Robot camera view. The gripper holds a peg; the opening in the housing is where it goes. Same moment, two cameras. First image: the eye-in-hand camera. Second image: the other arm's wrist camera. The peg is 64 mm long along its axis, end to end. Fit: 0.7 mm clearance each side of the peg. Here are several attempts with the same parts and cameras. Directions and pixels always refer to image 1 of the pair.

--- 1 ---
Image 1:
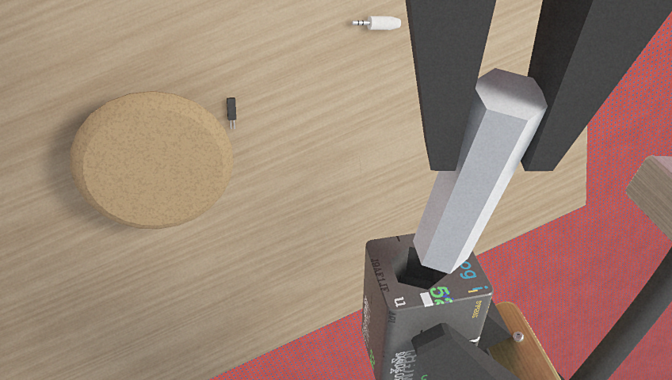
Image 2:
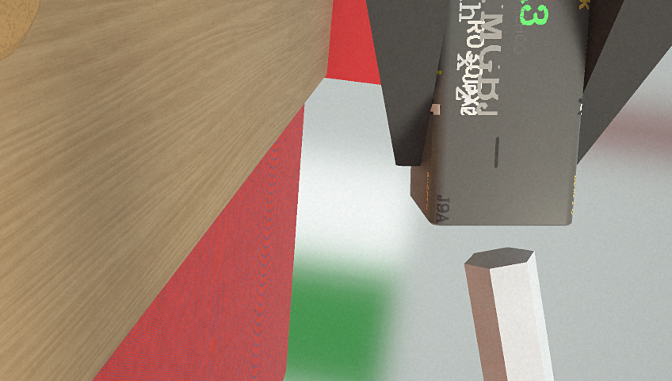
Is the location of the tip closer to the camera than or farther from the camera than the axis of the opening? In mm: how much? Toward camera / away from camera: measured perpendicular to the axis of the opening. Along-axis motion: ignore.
closer, 2 mm

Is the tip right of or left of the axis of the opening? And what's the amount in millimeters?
right, 6 mm

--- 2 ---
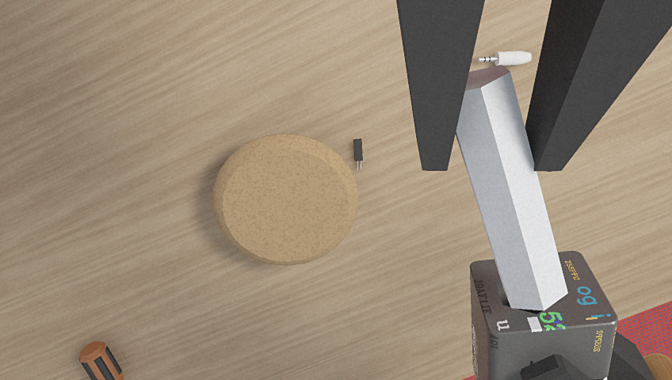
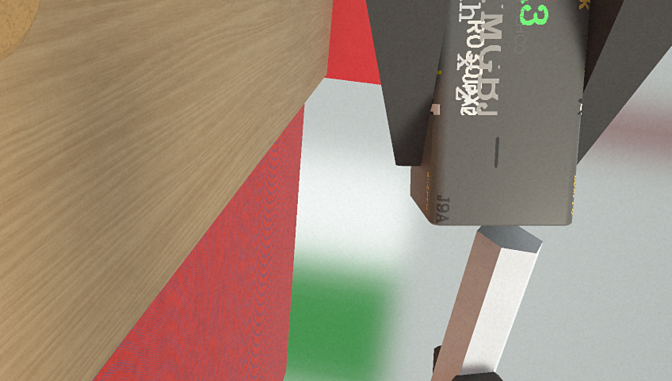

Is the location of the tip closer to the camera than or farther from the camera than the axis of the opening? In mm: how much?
closer, 8 mm

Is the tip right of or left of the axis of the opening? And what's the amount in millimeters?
right, 2 mm

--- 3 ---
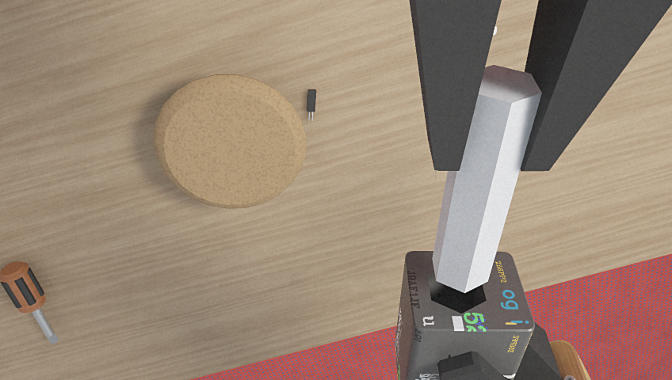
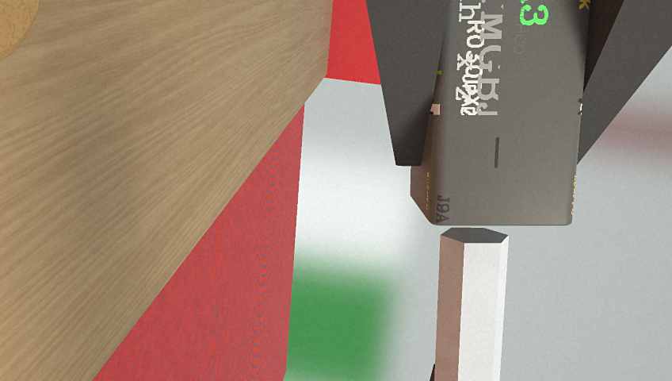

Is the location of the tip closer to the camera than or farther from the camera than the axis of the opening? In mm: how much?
farther, 1 mm

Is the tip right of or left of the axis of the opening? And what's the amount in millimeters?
0 mm

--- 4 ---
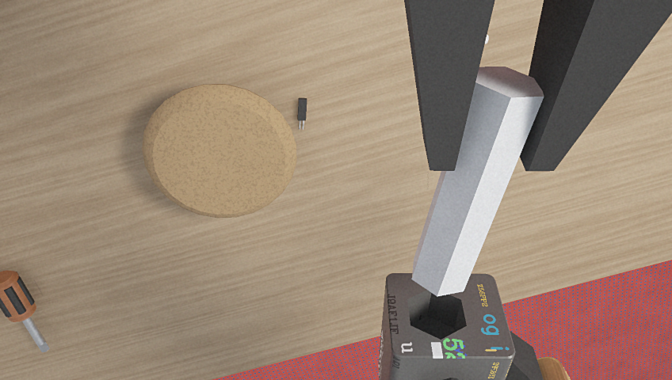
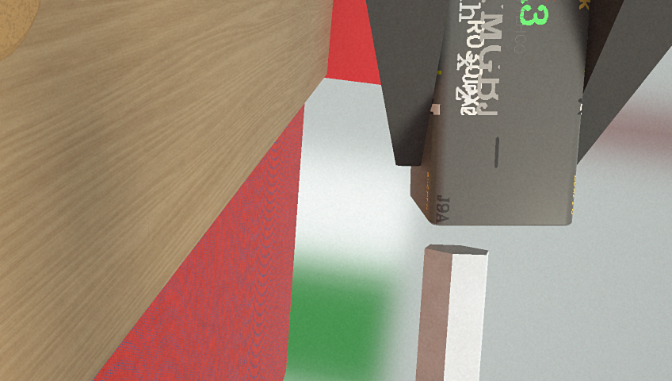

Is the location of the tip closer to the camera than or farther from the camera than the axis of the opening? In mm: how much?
farther, 5 mm

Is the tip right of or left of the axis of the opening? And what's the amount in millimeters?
left, 2 mm

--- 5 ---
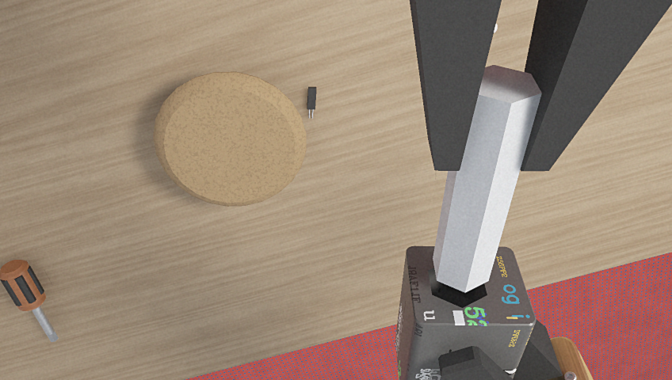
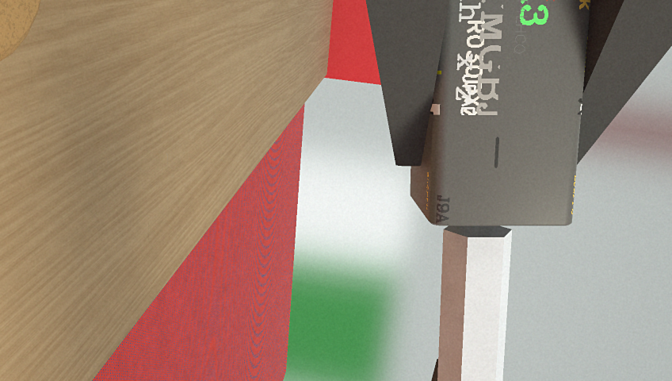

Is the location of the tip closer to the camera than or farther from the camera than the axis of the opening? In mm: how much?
0 mm

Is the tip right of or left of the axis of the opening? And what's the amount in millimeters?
0 mm
